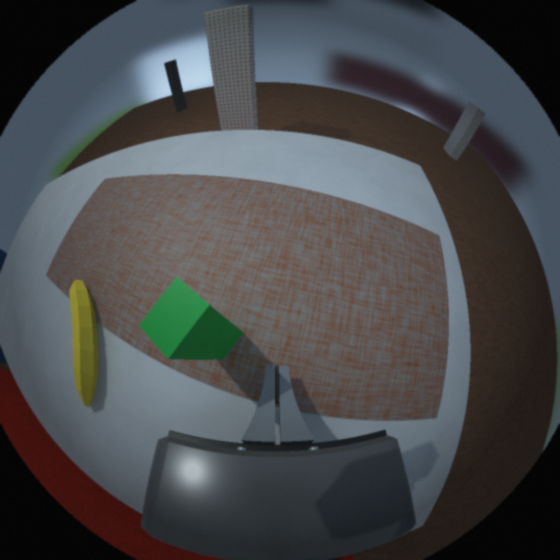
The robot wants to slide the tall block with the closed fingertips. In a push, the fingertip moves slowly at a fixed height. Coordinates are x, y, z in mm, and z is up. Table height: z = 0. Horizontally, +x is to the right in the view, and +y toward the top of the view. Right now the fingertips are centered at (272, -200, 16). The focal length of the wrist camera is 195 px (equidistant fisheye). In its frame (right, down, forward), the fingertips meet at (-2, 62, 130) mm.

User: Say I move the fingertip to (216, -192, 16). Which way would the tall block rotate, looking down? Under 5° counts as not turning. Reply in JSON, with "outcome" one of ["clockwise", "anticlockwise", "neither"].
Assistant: {"outcome": "clockwise"}
